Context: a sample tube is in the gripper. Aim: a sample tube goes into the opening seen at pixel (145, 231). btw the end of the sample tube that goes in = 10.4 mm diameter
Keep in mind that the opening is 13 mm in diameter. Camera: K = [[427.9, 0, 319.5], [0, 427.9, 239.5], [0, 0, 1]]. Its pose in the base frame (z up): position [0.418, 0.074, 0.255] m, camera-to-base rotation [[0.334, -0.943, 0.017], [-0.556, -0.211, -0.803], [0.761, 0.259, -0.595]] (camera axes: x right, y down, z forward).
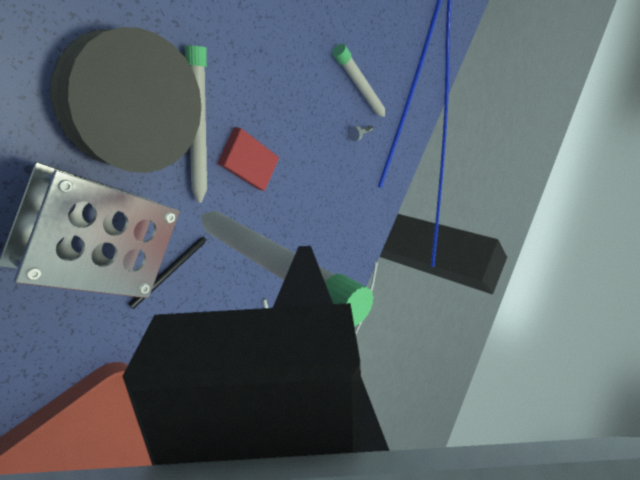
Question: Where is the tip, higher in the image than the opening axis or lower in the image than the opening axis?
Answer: Higher
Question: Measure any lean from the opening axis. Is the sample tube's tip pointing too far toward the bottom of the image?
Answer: No
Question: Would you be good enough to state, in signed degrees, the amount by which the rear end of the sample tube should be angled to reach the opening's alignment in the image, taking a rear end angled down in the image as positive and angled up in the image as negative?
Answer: -6°
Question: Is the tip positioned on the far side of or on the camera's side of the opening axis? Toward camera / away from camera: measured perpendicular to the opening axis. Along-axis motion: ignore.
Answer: Camera's side
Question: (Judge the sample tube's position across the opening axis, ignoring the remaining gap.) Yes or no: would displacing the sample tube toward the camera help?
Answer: No
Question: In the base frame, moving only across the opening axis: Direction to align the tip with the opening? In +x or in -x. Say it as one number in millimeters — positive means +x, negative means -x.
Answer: -18.6
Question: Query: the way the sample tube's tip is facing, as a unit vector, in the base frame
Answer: [0.09, -0.12, -0.99]
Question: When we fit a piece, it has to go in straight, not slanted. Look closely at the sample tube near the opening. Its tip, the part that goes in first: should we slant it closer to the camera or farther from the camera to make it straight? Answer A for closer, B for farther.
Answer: A
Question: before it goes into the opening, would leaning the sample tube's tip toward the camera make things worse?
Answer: no
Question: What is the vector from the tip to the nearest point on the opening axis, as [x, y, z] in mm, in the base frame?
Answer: [-18.6, -5.9, 0.0]
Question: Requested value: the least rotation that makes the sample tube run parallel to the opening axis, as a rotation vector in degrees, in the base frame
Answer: [7, 5, 0]
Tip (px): (203, 216)
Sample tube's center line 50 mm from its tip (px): (265, 252)
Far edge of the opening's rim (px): (155, 234)
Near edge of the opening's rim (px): (134, 227)
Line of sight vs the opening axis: 32 degrees
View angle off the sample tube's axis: 32 degrees
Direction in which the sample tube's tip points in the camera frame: [-0.66, -0.31, 0.69]
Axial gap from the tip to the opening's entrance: 49.6 mm
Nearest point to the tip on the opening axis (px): (199, 256)
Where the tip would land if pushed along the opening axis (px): (147, 195)
